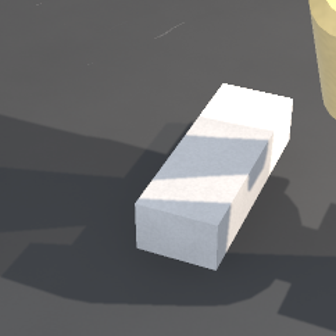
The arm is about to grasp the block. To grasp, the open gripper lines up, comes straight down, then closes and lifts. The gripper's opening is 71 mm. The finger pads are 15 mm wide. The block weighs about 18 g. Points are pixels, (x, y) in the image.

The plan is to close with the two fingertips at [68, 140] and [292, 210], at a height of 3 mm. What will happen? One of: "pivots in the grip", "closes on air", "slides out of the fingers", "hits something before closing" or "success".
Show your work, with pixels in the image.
Way in: clear.
The fingers overlap it by 12 mm from their tips.
Width at the pads: 22 mm
Once gripped, the pads press on it head-on.
Weight: about 18 g
Center of mass: [220, 168], 3 mm horizontally from the middle of where it's gripped
The pads can hold that.
Answer: success
